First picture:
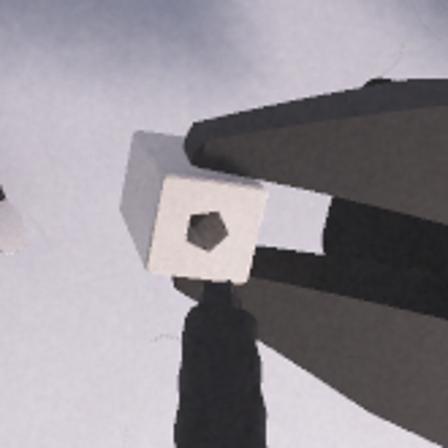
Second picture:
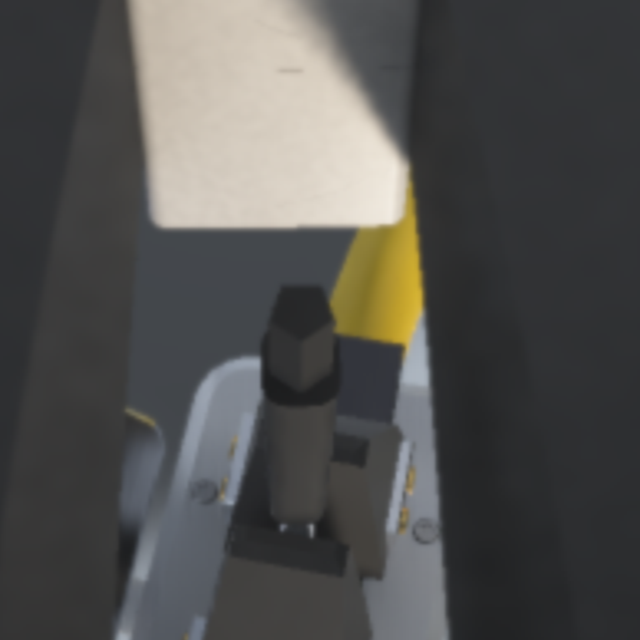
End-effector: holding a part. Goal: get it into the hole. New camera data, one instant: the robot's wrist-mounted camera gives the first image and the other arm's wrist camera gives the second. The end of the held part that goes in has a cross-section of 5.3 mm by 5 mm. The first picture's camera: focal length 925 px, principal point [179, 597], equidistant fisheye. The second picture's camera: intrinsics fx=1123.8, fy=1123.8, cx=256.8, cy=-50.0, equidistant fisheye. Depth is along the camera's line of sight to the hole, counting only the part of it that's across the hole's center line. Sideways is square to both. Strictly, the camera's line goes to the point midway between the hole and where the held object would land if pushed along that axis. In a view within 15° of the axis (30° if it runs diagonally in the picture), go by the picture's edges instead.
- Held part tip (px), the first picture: [219, 297]
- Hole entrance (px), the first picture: [206, 230]
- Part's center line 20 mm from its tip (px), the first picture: [219, 368]
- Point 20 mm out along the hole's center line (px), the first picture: [240, 282]
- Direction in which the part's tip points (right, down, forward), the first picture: [0.03, -0.63, 0.77]
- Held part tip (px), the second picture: [301, 310]
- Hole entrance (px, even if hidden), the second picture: [276, 140]
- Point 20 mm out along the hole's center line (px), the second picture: [277, 328]
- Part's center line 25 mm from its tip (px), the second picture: [299, 415]
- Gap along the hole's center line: 21.1 mm
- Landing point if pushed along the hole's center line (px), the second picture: [304, 112]
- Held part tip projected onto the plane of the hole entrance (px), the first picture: [186, 241]
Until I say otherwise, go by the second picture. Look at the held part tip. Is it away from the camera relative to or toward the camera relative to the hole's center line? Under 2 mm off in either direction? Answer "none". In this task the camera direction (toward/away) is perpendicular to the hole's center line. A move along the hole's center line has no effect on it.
Away
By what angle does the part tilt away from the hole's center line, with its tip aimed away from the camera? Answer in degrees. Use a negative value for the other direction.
-12
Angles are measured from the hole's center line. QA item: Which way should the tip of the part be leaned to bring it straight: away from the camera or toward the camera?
The tip should be leaned 12° away from the camera.
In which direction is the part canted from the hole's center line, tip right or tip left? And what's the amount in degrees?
0°
